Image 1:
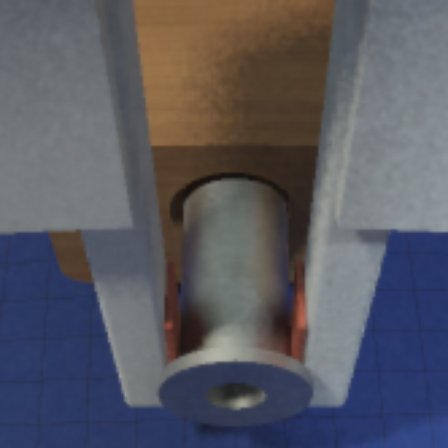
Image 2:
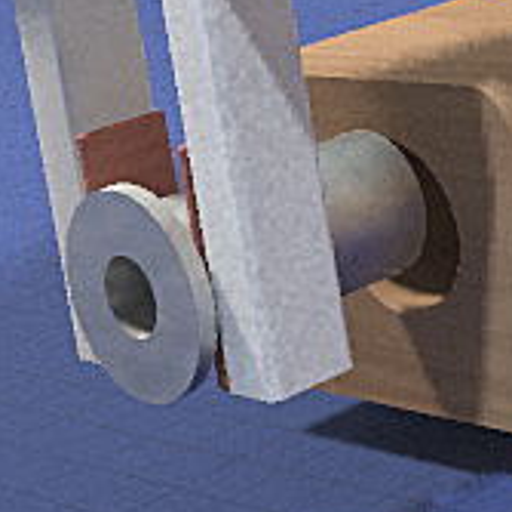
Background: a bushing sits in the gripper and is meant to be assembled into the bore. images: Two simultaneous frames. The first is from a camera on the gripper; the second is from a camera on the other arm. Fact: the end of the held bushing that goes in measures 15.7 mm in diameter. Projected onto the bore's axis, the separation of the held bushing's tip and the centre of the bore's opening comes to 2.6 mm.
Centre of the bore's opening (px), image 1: (232, 211)
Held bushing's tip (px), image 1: (235, 210)
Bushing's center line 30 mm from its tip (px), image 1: (235, 386)
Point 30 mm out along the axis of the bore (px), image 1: (232, 381)
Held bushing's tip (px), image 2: (375, 201)
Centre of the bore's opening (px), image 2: (395, 227)
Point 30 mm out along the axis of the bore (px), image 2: (168, 319)
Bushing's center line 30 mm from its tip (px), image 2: (143, 292)
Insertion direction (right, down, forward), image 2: [0.67, -0.20, 0.72]
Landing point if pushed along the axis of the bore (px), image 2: (393, 194)
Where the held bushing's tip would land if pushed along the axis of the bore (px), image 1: (235, 197)

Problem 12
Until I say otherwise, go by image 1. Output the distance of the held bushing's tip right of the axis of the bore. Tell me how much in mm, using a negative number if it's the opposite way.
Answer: 0

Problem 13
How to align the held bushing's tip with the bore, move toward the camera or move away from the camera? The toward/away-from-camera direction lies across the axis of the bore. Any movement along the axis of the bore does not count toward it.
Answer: Away
